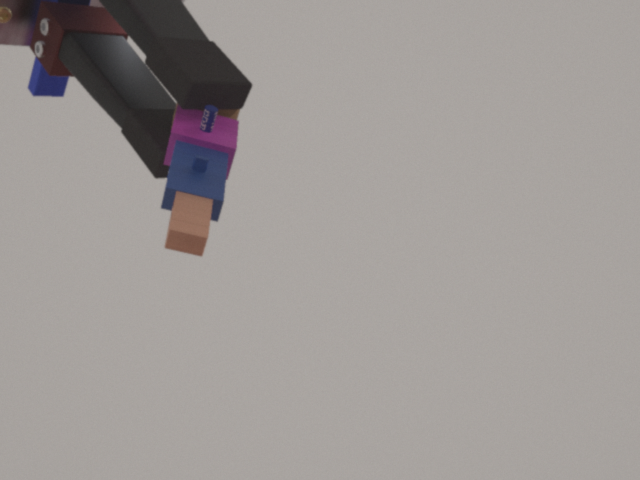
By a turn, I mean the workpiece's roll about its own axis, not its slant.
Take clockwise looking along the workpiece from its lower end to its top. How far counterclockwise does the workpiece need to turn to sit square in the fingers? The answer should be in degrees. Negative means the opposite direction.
-6

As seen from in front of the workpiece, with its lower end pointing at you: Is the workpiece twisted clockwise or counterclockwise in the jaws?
Counterclockwise
